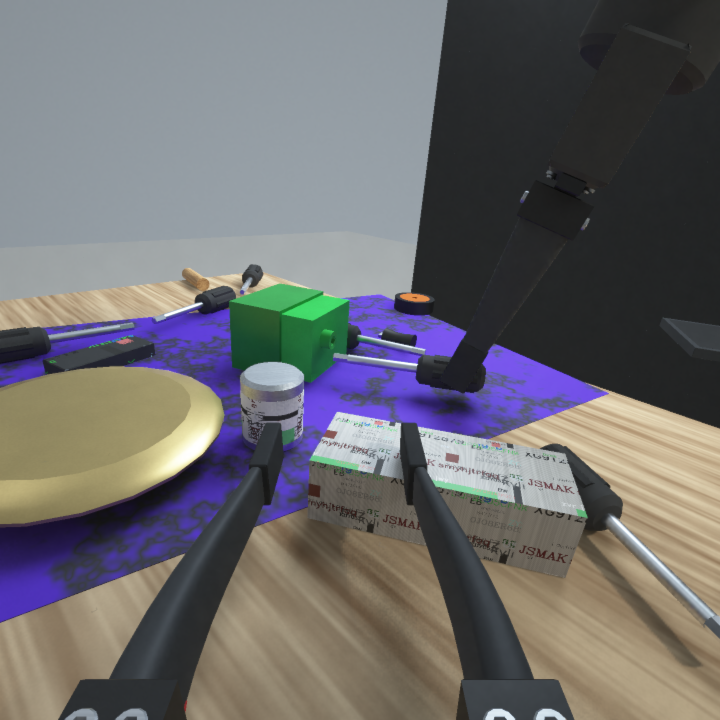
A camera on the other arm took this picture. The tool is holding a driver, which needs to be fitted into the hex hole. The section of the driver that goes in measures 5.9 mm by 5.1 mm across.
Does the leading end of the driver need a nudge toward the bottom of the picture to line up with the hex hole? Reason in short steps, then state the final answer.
Tip at (333, 356), hex hole at (333, 340)
Gap along the axis ≈ 2.1 mm
Pushed straight in, it lands at (330, 356)
Its miss has a component of 16.0 px toward the bottom of the picture
Scale that way ≈ 1.51 px/mm
Offset = 16.0 / 1.51 = 10.6 mm
So: No
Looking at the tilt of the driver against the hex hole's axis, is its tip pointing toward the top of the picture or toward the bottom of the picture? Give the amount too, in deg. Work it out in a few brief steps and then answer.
Tip at (333, 356)
50 mm back along its center line: (408, 367)
If it were straight, that would be at (405, 373)
The difference has a component of 6.6 px toward the top of the picture
At about 1.57 px/mm, that's 6.6 / 1.57 = 4.2 mm
Its rear end leans asin(4.2 / 50) = 5° that way, so its tip points toward the bottom of the picture
So: 5° down
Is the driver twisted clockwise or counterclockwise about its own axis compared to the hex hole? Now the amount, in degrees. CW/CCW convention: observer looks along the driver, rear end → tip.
Can't tell exactly from this view: somewhere between 42° clockwise and 11° counterclockwise. A closer look or another angle would help.
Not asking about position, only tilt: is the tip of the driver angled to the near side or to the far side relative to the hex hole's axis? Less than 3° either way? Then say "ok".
Near side
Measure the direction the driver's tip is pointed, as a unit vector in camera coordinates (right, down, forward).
[-0.98, -0.14, 0.14]
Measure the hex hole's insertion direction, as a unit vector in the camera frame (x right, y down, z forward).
[-0.92, -0.22, 0.32]
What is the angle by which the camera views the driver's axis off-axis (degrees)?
79
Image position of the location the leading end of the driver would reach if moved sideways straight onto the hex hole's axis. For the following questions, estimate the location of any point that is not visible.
(335, 341)
